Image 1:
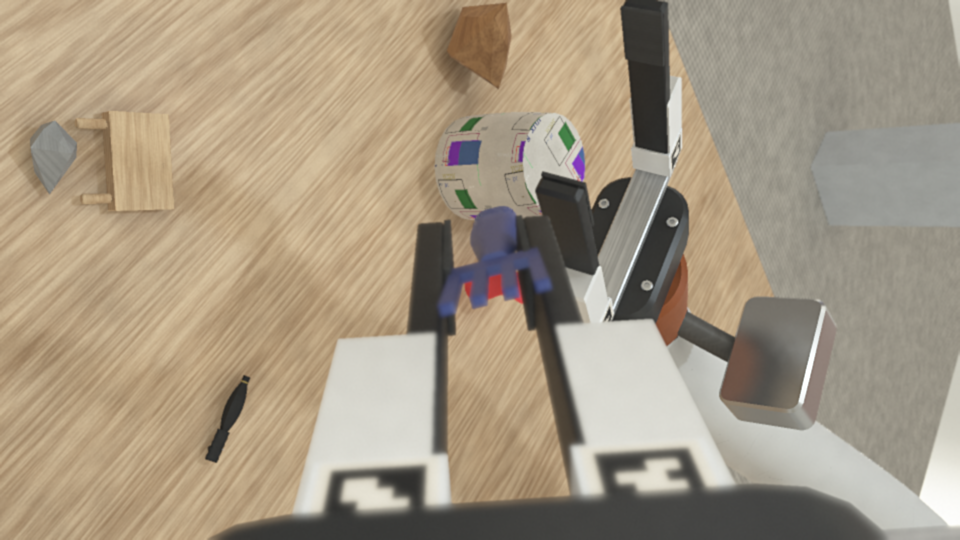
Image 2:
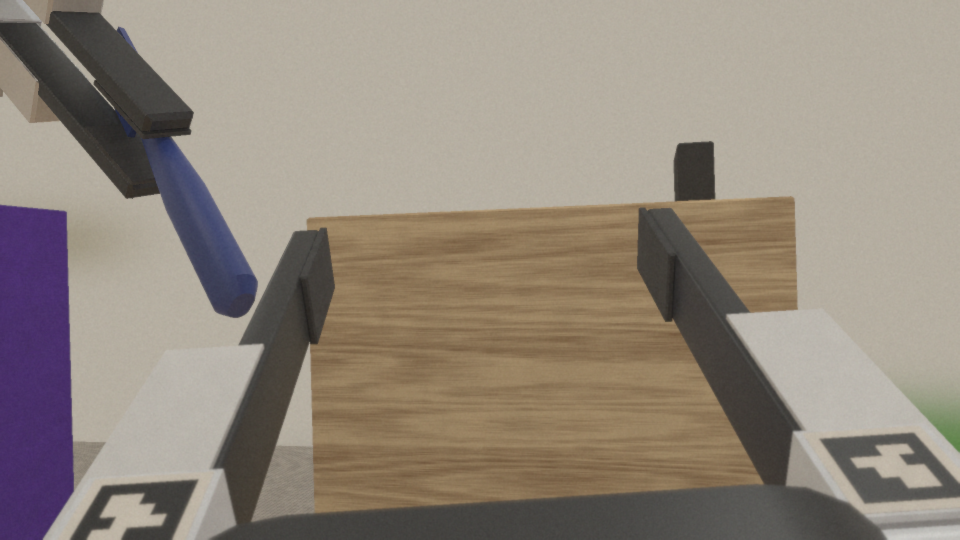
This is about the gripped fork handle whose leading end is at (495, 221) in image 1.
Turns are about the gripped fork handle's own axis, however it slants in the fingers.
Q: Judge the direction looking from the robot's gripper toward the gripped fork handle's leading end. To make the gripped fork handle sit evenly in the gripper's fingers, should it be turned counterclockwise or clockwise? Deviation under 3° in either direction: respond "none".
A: clockwise

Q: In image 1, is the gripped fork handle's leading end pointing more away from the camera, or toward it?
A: away

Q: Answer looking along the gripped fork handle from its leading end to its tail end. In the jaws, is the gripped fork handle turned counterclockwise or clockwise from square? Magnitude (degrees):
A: clockwise, 11°
